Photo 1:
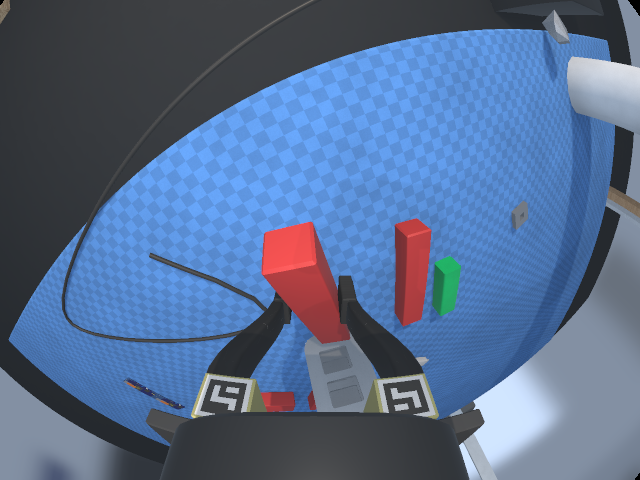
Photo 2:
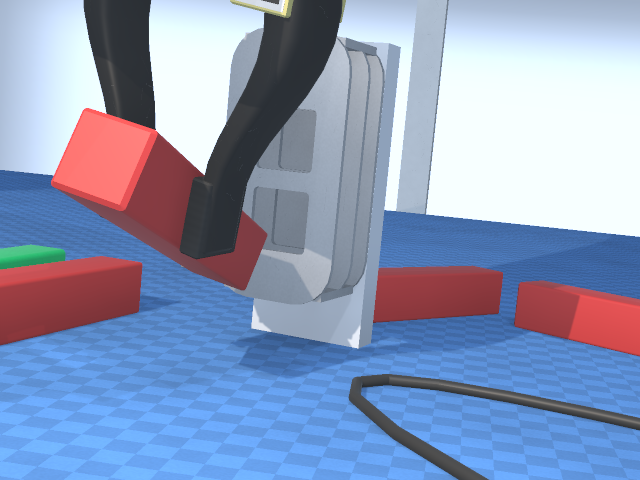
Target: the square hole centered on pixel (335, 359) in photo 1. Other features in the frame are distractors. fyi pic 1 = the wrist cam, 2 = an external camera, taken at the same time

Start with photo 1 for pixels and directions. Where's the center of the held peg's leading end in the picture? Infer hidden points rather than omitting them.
(334, 328)
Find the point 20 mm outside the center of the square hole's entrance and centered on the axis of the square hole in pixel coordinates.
(332, 345)
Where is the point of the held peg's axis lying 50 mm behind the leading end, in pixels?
(317, 300)
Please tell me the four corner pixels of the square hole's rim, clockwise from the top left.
(318, 351), (345, 345), (353, 367), (324, 374)
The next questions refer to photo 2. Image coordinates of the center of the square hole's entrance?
(278, 220)
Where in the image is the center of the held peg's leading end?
(229, 252)
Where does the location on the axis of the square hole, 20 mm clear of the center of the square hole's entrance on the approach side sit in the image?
(250, 222)
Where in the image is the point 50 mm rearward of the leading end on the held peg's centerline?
(176, 212)
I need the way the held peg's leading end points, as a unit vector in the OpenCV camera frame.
[0.21, 0.24, 0.95]
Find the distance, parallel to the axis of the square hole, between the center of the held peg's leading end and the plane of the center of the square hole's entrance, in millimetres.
24.7 mm
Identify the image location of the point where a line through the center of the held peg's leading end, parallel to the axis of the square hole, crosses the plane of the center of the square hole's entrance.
(265, 247)
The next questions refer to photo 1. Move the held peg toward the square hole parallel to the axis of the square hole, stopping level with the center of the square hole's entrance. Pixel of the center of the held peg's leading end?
(337, 347)
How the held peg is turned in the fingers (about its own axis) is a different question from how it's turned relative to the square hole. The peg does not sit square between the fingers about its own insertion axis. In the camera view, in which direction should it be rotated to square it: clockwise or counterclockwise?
Clockwise
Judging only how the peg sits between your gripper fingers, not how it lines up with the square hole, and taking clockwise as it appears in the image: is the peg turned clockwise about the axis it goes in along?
No
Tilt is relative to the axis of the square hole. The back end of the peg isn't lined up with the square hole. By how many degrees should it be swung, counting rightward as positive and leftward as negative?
+7°
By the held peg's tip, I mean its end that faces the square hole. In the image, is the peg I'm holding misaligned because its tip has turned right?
Yes
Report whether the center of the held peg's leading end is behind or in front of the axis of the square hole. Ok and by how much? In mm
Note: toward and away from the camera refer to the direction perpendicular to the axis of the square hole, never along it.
behind, 10.6 mm
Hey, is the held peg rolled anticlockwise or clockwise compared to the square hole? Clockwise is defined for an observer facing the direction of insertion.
clockwise
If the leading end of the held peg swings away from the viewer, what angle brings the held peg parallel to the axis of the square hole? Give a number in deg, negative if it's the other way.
-19
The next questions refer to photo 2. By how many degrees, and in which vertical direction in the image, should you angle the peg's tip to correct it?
16° up
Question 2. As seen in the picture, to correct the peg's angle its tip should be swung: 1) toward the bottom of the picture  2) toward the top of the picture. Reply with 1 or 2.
2
